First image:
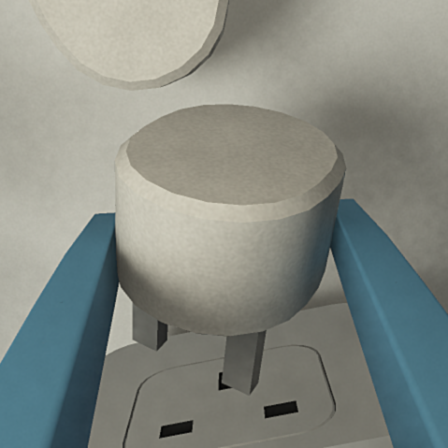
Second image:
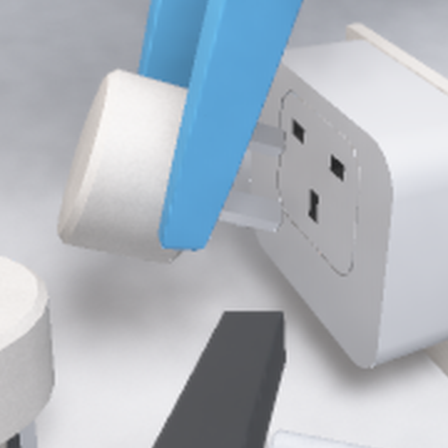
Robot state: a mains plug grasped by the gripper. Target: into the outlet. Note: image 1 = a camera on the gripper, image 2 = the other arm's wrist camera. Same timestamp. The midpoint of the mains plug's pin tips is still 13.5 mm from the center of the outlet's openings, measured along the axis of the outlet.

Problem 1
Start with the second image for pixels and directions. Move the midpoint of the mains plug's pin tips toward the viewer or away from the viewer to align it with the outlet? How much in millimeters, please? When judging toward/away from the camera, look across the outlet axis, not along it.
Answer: Toward, 1 mm

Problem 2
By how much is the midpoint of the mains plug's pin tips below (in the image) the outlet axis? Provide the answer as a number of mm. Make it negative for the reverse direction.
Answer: 2

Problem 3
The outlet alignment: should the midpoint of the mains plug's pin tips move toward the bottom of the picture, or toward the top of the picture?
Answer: Up

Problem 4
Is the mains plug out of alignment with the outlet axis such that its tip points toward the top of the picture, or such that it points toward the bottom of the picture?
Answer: Down

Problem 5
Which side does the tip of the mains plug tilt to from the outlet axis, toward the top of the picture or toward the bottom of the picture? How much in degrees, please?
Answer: Down, 25°

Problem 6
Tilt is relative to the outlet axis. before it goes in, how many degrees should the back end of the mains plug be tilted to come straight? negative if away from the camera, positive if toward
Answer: +3°

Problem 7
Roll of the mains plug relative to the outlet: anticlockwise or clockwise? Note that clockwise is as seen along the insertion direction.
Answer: Clockwise
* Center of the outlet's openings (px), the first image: [228, 395]
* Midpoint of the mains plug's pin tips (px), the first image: [216, 336]
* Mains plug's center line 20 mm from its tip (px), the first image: [223, 263]
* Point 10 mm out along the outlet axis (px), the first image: [219, 355]
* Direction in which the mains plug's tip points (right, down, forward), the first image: [-0.09, 0.84, 0.53]
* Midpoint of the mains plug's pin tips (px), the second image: [267, 199]
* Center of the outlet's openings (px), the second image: [315, 181]
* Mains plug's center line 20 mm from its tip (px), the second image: [191, 180]
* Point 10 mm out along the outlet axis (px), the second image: [280, 188]
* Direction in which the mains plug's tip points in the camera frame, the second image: [0.87, 0.27, 0.40]
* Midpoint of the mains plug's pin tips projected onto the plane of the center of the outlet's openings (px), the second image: [314, 188]
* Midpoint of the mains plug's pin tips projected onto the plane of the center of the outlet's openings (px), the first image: [228, 390]
